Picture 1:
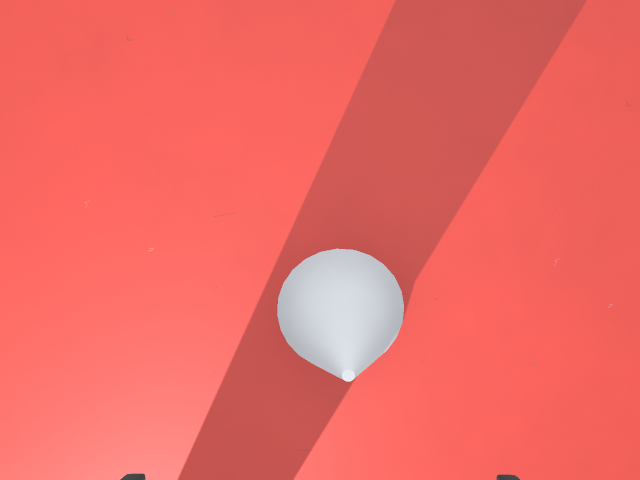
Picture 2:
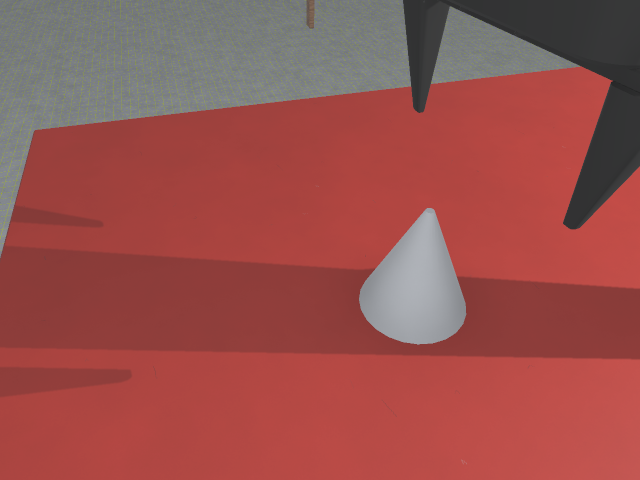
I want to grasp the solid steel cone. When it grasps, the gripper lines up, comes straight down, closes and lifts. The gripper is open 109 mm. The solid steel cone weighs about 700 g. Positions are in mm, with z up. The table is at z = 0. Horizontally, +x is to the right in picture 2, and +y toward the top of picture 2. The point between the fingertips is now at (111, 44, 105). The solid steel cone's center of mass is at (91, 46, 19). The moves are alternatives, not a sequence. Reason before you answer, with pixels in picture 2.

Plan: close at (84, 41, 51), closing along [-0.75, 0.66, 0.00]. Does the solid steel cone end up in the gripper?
Open fingertips: (338, 205) and (505, 293)
Their height above the table: 51 mm
Way in: clear.
The fingers overlap it by 12 mm from their tips.
They meet a corner or a slope.
That's too steep for friction to hold.
Answer: No

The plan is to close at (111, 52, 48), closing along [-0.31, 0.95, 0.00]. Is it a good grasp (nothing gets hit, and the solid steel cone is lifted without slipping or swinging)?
Open fingertips: (414, 186) and (510, 304)
Their height above the table: 48 mm
Way in: clear.
Between the pads: nothing. They close 6 mm to the side of it.
Answer: No
